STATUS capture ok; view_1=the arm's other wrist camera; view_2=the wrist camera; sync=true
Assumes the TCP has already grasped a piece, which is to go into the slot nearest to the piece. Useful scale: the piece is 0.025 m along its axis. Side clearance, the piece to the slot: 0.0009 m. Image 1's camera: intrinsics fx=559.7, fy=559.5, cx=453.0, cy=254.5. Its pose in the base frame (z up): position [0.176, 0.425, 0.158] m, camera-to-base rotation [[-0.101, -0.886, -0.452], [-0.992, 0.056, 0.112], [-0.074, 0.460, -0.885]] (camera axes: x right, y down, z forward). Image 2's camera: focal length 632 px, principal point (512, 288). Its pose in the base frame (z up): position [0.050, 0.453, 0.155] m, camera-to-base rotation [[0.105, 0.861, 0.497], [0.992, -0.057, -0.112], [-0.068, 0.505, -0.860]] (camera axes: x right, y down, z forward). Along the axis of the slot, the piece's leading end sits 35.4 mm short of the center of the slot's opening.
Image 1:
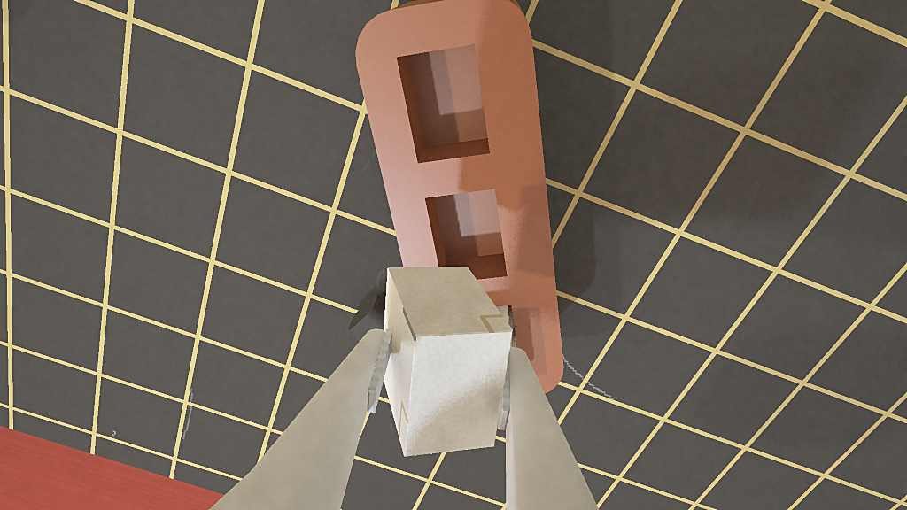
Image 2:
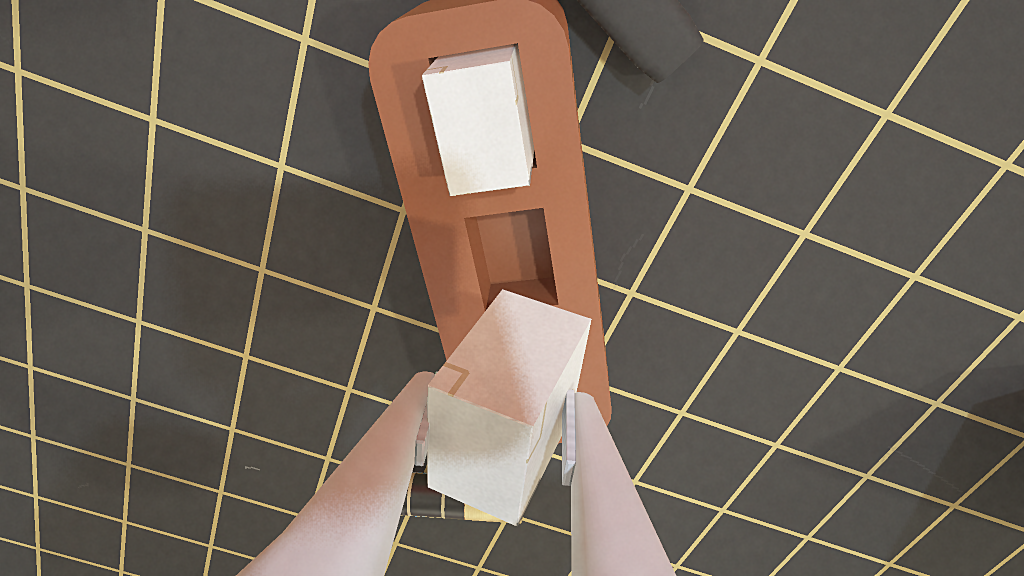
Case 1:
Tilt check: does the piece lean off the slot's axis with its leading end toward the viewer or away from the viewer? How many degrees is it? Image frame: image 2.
Toward, 6°
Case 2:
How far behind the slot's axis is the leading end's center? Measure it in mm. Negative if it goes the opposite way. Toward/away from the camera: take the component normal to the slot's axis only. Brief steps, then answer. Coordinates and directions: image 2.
Image 2: leading end at (538, 354), slot at (512, 262)
Image 1: leading end at (423, 318), slot at (467, 238)
Let g be the gap along the axis, d the offset away from image 2's camera, and s the offset to the right in image 2
s ≈ 6.8 mm
In image 2 it looks 15.2 mm out along the axis: 0.48 g + 0.88 d - 0.04 s = 15.2
In image 1 it looks 17.0 mm out along the axis: 0.44 g - 0.9 d + 0.02 s = 17.0
Solving: g = 35.1 mm, d = -1.6 mm
=> -1.6
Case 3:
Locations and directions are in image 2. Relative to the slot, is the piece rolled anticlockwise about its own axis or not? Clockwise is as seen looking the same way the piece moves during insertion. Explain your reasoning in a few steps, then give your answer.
Across its leading end, its midline runs from (498, 339) to (581, 369)
Matched to the slot, that would run from (498, 349) to (581, 359)
So it's rolled about 16° clockwise
=> No
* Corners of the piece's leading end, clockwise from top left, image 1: (387, 267), (466, 266), (454, 365), (381, 369)
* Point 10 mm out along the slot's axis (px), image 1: (465, 256)
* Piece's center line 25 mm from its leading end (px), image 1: (457, 394)
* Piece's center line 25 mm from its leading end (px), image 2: (475, 458)
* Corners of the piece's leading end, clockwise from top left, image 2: (502, 288), (591, 318), (571, 414), (493, 385)
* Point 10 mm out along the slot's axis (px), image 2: (509, 285)
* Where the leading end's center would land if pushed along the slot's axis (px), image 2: (543, 259)
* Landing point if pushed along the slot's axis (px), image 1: (440, 241)
